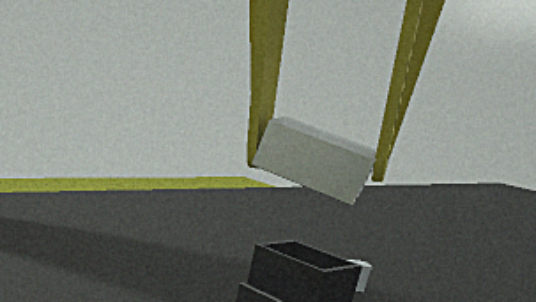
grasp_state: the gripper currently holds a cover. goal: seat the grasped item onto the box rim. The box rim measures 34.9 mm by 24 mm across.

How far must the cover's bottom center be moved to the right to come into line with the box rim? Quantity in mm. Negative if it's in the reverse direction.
+7.0
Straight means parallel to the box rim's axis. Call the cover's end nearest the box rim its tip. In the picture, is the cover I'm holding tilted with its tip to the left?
Yes
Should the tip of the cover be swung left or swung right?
It should be swung right.
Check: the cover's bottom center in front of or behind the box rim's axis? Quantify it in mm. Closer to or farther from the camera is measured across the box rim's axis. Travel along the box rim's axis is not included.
Unclear from this view: somewhere between 10.0 mm in front and 2.0 mm behind. I'd look again from closer, or from another side.
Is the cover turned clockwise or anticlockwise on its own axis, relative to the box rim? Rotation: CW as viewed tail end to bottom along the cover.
anticlockwise
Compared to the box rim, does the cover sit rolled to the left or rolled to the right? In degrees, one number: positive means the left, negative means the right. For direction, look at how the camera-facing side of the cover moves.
-29
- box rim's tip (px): (307, 254)
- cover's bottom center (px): (307, 179)
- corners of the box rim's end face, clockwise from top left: (255, 243), (293, 239), (362, 265), (324, 271)
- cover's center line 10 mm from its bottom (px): (318, 154)
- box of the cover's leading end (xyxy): [251, 156, 360, 205]
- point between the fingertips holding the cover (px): (314, 172)
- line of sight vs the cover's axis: 79°
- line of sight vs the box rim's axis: 75°
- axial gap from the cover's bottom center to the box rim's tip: 29.5 mm
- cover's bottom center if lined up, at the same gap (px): (326, 181)
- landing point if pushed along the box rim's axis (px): (289, 253)
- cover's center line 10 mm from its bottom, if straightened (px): (313, 152)
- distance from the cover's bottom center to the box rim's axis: 8.1 mm
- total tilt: 12°
